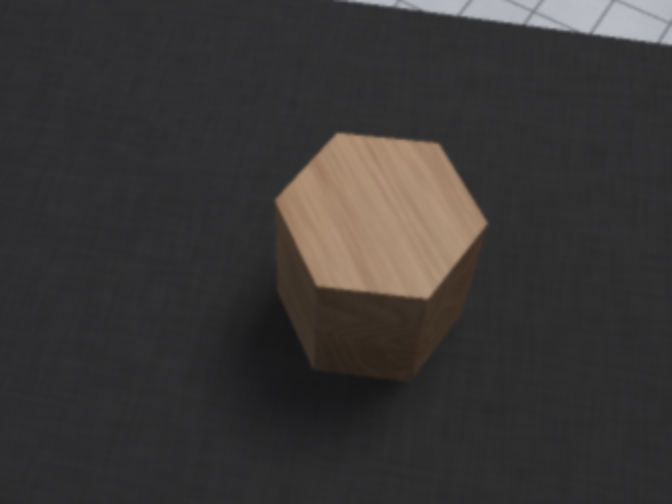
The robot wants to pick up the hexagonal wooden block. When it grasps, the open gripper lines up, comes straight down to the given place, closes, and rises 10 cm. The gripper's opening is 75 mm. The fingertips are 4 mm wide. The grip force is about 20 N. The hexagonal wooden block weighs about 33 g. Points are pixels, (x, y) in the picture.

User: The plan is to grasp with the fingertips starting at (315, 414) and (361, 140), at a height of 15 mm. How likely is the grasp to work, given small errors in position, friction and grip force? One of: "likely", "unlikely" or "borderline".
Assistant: likely
